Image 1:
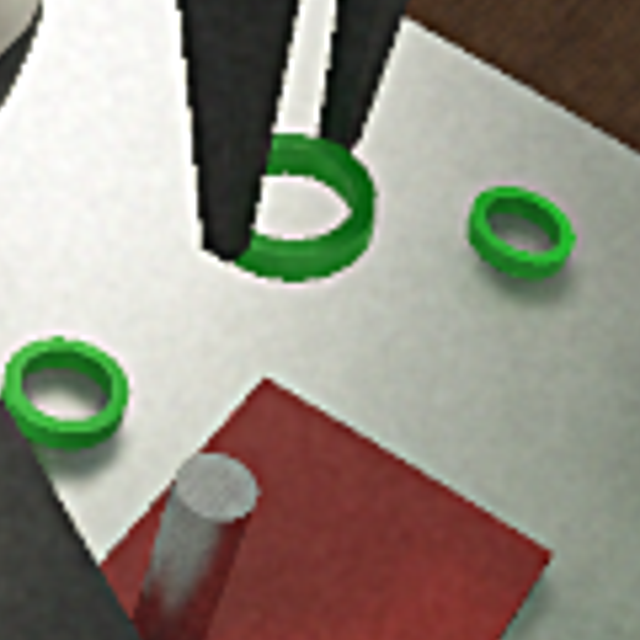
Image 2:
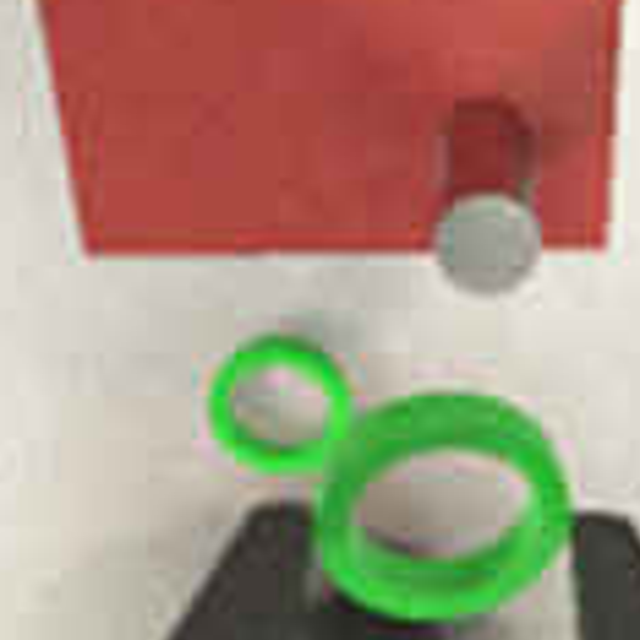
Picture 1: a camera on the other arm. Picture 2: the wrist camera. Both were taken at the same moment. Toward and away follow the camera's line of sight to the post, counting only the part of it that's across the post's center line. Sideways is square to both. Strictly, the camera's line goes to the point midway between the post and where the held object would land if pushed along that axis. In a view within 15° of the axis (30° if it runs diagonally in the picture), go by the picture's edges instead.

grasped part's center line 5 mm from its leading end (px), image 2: (443, 523)
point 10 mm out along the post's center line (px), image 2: (487, 279)

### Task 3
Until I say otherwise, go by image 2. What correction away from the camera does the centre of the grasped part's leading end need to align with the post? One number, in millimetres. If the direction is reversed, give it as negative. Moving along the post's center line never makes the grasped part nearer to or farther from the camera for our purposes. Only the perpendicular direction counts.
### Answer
-3

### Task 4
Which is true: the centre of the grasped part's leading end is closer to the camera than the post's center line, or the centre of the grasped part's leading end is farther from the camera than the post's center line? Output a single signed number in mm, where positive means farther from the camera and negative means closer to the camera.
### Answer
3

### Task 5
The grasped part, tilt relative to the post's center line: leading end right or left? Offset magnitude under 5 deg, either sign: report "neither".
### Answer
left

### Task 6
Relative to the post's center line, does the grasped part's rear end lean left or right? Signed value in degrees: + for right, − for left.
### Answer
8
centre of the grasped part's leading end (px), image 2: (438, 491)
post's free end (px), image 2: (487, 248)
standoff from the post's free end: 54 mm

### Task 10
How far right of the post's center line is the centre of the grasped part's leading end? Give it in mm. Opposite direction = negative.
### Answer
-5

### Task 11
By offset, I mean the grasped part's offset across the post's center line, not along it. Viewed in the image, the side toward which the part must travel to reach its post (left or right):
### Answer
Right

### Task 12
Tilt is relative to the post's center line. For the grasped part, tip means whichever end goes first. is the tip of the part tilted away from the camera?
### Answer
no

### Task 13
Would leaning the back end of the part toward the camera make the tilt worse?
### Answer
No
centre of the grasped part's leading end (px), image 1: (287, 219)
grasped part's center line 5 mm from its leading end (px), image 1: (289, 194)

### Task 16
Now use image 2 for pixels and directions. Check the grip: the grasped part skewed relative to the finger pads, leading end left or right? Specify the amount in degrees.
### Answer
7 deg left
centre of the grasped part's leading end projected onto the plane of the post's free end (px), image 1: (214, 457)
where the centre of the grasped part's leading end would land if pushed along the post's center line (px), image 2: (447, 272)
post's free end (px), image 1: (216, 486)
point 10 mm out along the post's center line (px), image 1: (229, 446)

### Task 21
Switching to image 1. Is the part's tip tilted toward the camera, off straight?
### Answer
No.

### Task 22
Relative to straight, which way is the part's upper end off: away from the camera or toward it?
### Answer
Its upper end is off toward the camera.
